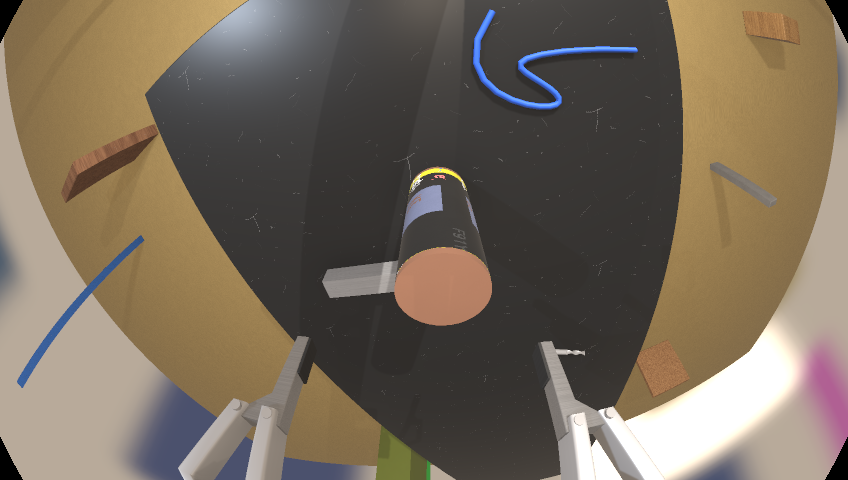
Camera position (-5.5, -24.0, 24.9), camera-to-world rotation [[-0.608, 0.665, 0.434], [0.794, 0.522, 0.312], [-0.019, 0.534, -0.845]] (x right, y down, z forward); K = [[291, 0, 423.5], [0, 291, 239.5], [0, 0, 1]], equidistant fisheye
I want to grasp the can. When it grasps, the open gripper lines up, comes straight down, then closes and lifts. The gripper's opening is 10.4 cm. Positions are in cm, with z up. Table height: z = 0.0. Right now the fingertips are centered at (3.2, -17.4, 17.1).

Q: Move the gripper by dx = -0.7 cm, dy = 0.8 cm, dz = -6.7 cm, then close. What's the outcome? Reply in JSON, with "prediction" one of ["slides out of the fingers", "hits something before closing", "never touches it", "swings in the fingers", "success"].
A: {"prediction": "success"}

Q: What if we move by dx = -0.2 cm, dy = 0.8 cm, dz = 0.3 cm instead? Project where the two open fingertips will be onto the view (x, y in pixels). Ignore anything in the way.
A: (329, 355) and (547, 356)

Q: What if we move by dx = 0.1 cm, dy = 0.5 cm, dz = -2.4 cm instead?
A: (333, 313) and (527, 317)
